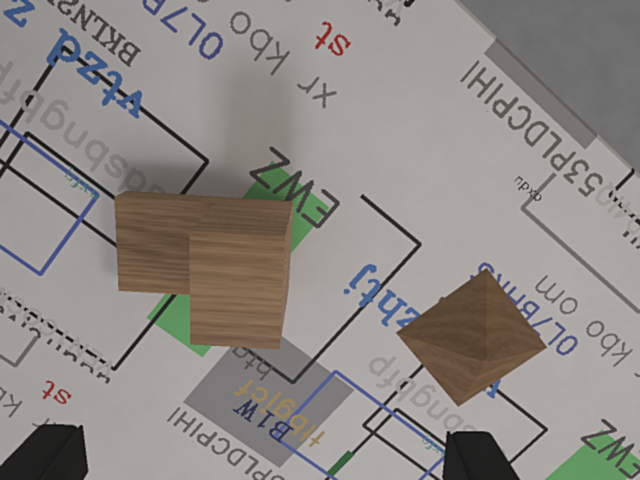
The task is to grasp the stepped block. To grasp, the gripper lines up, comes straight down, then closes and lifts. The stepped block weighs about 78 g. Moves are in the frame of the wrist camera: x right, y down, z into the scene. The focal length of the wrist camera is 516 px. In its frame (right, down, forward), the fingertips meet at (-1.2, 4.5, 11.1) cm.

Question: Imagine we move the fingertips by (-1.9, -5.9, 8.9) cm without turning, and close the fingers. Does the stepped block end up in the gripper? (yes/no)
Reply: no

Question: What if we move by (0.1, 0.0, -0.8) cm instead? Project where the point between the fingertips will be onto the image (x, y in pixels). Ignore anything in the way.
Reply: (267, 468)

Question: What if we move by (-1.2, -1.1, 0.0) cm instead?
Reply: (211, 401)

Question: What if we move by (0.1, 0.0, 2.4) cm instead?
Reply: (280, 413)

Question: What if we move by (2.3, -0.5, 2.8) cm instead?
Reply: (362, 388)

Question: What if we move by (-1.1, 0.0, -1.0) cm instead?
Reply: (203, 472)
